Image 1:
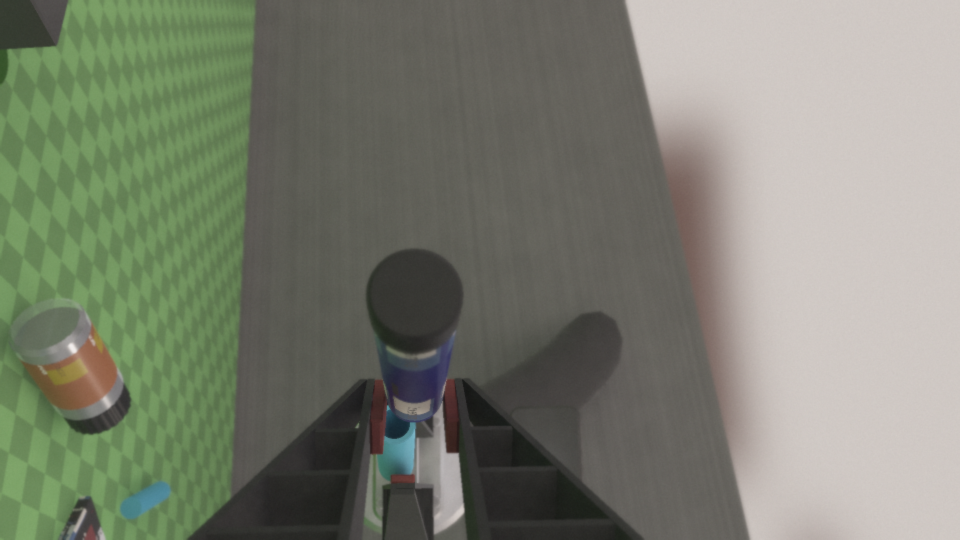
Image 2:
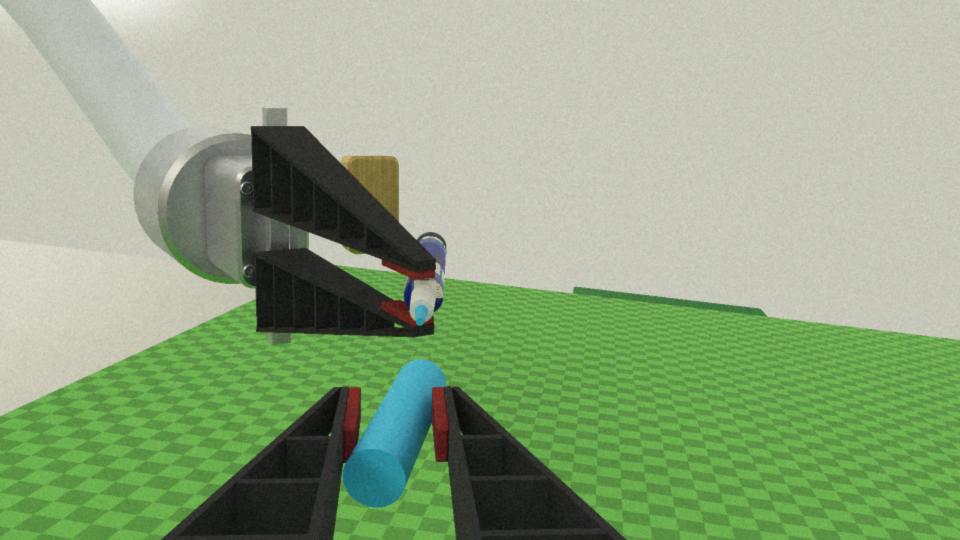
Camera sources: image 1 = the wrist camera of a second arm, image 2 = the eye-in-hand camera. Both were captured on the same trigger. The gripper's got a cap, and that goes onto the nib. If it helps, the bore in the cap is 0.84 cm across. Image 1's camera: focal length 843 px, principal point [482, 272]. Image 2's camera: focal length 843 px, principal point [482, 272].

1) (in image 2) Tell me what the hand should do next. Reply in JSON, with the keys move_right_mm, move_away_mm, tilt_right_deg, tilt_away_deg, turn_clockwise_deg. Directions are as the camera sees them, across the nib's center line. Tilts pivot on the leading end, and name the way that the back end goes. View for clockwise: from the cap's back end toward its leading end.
{"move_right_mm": -2.4, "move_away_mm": -5.2, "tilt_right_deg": 8, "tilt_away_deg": -2, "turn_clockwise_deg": 0}
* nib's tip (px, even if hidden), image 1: [414, 413]
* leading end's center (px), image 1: [394, 423]
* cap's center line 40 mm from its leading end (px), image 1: [395, 459]
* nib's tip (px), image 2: [419, 321]
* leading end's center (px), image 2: [422, 382]
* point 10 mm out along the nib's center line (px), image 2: [418, 332]
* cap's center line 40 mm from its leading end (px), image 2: [383, 460]
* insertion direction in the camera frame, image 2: [-0.03, -0.22, 0.97]
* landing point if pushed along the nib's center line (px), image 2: [426, 341]
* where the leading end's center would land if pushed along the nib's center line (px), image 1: [391, 405]
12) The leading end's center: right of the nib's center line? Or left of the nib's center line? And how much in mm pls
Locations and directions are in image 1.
left, 5 mm
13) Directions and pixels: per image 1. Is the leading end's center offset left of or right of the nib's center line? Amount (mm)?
left, 5 mm
